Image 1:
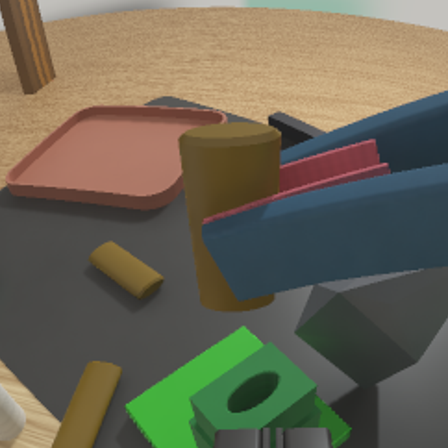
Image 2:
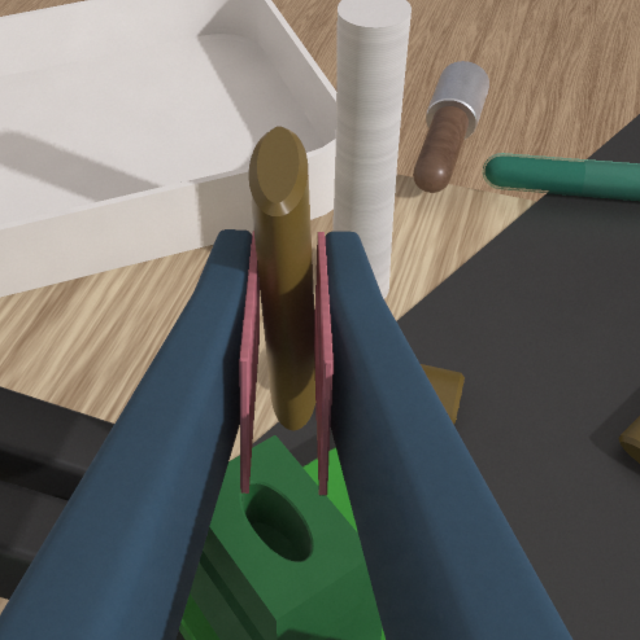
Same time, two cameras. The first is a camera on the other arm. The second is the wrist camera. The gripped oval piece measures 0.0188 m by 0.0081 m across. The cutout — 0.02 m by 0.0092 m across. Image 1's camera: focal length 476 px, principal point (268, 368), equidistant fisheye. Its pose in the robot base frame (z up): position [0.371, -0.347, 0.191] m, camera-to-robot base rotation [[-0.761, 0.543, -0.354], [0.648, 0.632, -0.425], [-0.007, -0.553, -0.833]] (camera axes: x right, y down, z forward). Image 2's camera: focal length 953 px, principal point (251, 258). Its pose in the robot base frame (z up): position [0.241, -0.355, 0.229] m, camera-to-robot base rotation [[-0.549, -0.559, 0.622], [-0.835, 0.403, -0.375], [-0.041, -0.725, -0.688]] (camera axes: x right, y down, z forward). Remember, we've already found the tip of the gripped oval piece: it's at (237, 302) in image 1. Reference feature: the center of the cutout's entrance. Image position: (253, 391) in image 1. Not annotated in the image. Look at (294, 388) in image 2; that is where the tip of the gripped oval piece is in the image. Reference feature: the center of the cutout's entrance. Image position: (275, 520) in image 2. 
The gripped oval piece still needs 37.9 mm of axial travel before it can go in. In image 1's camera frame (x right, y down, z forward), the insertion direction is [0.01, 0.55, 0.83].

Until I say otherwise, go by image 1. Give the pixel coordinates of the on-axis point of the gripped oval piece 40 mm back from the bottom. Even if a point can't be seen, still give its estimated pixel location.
(231, 171)

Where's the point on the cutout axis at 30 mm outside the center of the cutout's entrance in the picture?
(249, 332)

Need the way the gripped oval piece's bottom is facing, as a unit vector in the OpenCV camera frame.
[-0.02, 0.53, 0.85]

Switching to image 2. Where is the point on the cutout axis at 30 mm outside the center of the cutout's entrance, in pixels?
(271, 428)

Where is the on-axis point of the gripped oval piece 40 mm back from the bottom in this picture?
(281, 215)

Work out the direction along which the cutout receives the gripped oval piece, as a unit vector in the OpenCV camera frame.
[0.04, 0.72, 0.69]

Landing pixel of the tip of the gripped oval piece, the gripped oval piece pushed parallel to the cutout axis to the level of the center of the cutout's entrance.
(296, 509)

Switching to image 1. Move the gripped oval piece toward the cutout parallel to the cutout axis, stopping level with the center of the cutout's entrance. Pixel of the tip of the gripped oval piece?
(244, 381)

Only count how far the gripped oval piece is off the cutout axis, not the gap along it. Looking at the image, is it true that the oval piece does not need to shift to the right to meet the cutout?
No

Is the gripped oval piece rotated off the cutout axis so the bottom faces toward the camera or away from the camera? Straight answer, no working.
away

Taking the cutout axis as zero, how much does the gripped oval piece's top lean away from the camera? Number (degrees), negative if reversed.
-2

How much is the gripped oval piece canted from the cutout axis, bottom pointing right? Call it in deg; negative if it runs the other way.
-1

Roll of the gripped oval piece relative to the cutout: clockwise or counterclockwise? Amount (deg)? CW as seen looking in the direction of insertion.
clockwise, 36 deg

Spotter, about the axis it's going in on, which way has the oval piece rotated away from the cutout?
Clockwise

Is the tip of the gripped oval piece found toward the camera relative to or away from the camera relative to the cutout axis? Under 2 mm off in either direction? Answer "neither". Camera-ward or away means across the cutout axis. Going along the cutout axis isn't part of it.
away

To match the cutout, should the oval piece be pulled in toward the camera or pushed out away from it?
Pulled in

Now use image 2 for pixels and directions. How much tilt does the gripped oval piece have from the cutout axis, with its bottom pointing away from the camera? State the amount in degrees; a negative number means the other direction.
1

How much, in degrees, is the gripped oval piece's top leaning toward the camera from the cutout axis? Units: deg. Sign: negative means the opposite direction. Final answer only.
1
